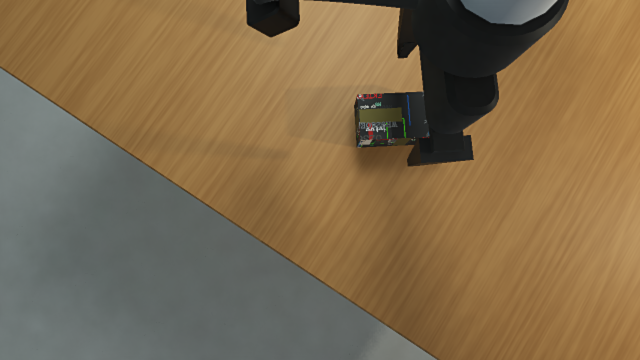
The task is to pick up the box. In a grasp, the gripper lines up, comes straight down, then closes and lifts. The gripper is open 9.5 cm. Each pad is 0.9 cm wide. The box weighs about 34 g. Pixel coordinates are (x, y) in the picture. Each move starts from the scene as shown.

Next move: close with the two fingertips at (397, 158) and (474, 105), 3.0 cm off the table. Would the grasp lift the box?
No

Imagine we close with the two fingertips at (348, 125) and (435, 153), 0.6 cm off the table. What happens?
It slips out as the fingers close.

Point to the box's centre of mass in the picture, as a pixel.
(398, 120)

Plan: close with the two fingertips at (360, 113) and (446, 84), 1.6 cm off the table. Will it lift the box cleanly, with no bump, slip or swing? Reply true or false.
false

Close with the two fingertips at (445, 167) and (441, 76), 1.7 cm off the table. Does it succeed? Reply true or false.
true

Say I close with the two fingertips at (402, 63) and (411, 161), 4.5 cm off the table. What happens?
The fingers miss it, and close on air.
